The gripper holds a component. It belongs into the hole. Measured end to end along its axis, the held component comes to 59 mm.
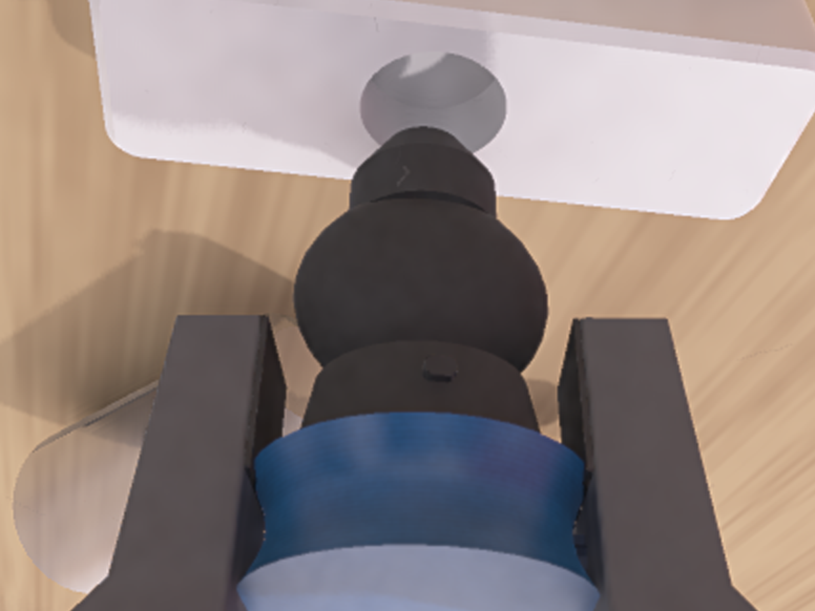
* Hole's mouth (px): (433, 110)
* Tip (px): (423, 152)
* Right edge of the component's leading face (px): (462, 152)
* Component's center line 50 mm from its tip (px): (418, 513)
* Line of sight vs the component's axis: 49.3°
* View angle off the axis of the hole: 42.0°
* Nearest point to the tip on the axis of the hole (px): (433, 118)
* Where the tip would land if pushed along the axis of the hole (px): (423, 144)
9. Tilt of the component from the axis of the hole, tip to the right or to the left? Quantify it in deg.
Right, 0.1°
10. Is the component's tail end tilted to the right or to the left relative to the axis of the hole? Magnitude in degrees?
Left, 0.1°
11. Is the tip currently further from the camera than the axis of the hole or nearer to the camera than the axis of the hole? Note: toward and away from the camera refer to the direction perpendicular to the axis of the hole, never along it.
Further
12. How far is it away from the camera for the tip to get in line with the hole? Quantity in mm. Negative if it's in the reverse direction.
-6.4
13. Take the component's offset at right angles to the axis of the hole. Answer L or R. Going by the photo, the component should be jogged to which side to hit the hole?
R
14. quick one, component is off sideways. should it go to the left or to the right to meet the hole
to the right
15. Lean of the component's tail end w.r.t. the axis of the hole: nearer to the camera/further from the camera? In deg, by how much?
Further, 4.9°
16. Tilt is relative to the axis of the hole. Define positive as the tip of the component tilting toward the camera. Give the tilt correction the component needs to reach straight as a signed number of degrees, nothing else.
-4.9
